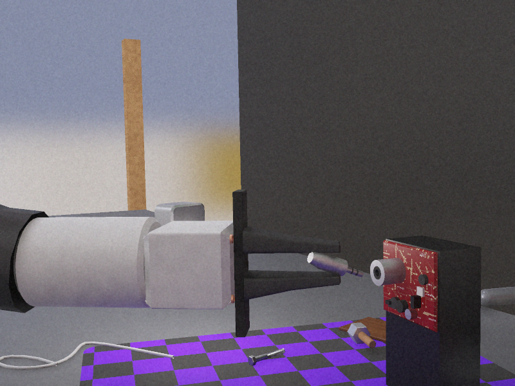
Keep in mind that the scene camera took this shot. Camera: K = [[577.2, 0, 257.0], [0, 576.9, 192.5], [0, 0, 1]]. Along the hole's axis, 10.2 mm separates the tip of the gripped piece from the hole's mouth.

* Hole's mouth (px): (377, 272)
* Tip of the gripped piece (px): (362, 274)
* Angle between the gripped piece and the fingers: 34°
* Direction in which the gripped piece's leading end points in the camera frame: [0.88, 0.32, 0.36]
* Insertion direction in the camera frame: [0.93, -0.05, 0.37]
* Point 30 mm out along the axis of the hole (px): (333, 277)
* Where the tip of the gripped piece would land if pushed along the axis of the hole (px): (377, 272)
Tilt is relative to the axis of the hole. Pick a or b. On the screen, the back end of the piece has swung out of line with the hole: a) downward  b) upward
b
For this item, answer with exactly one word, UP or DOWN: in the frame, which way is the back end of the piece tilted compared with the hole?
UP
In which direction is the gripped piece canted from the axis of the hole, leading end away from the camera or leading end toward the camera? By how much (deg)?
Away, 5°
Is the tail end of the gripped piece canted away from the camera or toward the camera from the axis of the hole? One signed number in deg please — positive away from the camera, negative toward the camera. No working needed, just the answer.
-5
